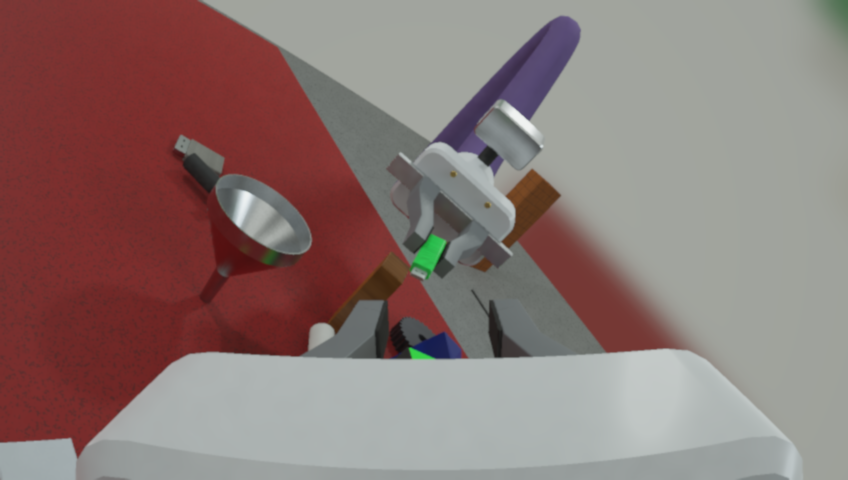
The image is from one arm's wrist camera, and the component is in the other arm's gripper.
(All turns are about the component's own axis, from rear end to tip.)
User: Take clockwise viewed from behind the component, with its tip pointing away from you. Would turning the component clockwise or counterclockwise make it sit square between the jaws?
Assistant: Counterclockwise
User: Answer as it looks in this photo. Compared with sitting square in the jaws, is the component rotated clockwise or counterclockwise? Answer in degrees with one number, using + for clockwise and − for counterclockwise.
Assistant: -18
